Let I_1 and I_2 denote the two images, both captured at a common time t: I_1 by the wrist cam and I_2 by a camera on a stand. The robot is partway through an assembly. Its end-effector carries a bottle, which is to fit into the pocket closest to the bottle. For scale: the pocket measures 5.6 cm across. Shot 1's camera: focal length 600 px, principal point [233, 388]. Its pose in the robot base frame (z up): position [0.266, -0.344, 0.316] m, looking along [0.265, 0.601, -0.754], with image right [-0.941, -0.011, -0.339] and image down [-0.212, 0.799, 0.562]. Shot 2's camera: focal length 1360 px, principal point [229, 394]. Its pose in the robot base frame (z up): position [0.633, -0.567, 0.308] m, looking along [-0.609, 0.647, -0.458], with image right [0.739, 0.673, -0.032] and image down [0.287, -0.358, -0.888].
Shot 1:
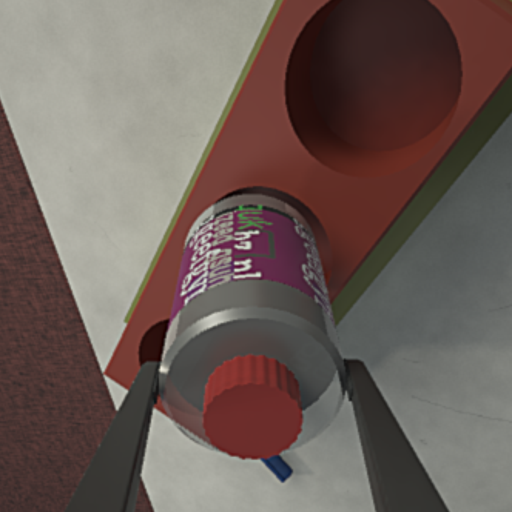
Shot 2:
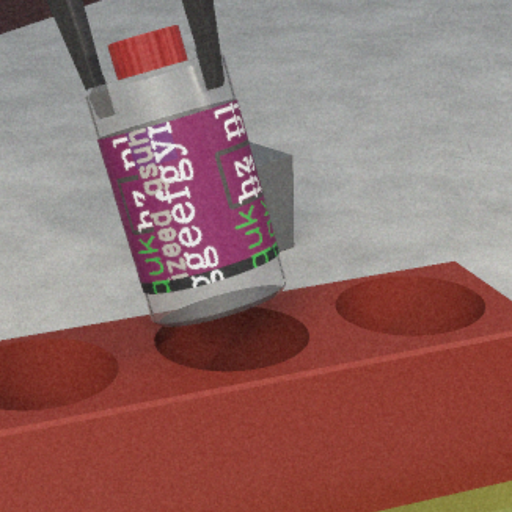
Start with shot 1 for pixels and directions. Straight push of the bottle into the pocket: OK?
Not yet. Tilt the bottle's rear end 19 degrees left, pivoting on its leading end. Shift the bottle 5.6 mm down in the image. Then slide it straight in.
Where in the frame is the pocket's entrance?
[262, 257]
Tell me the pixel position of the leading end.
[250, 258]
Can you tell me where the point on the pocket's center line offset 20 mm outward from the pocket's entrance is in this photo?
[246, 278]
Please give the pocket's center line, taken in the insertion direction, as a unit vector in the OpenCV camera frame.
[0.34, -0.56, 0.75]
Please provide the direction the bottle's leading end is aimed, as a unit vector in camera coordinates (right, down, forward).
[0.02, -0.60, 0.80]
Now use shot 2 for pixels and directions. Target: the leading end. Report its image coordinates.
[220, 305]
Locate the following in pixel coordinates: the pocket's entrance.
[231, 337]
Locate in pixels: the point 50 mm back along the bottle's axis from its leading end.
[181, 167]
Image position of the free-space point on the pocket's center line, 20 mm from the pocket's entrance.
[230, 285]
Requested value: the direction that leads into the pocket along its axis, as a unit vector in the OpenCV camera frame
[0.03, 0.89, 0.46]
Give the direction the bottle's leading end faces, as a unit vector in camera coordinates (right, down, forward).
[0.27, 0.93, 0.24]
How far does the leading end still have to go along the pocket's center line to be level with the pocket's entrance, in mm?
14.5 mm
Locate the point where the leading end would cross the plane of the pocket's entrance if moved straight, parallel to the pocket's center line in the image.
[222, 342]
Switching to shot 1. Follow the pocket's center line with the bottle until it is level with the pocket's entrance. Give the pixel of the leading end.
[262, 243]
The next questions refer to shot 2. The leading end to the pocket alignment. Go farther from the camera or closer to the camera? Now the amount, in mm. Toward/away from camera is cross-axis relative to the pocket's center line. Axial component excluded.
Farther, 4.4 mm
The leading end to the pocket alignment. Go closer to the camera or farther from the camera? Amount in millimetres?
Farther, 4.4 mm
